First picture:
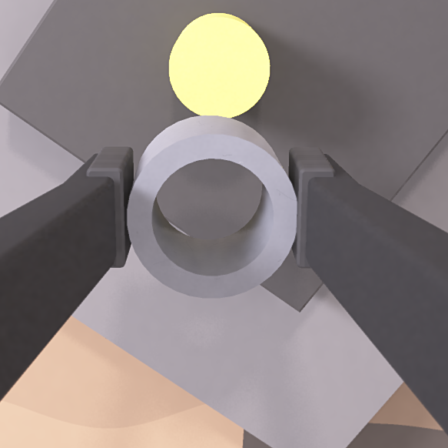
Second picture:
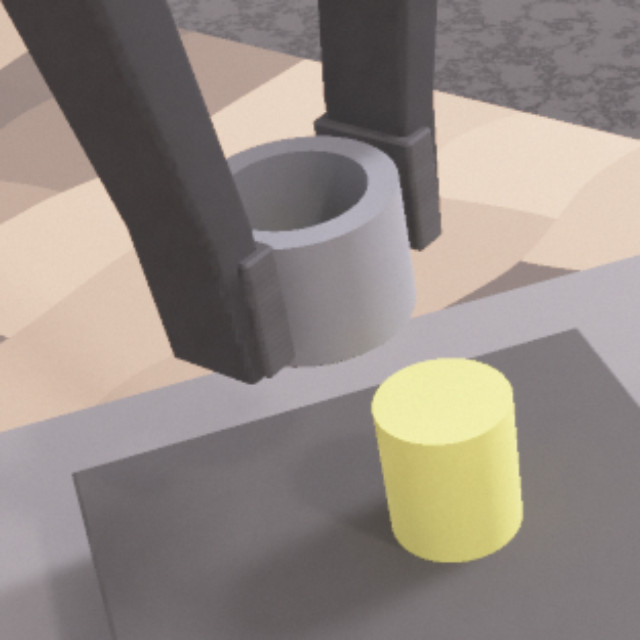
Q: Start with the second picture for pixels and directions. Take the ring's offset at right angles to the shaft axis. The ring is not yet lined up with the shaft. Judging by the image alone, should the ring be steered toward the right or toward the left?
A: Toward the right
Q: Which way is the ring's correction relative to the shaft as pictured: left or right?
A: Right
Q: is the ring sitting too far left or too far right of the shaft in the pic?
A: too far left
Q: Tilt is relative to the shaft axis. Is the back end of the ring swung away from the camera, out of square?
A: No
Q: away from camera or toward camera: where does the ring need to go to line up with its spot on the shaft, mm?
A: toward camera, 17.8 mm
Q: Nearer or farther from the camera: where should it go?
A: nearer
